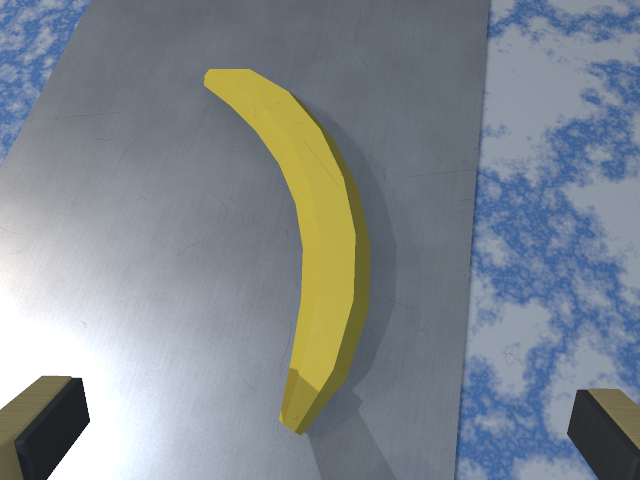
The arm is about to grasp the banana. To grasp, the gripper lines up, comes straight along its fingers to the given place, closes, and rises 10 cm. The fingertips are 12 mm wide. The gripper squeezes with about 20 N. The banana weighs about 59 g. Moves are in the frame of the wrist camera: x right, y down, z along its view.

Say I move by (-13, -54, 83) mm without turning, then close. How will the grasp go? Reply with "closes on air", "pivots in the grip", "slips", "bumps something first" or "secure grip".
secure grip

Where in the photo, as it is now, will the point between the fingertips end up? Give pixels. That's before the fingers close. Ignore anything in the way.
(291, 198)

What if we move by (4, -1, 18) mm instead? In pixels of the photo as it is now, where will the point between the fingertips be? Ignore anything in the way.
(339, 375)

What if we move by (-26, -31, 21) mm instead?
(228, 262)
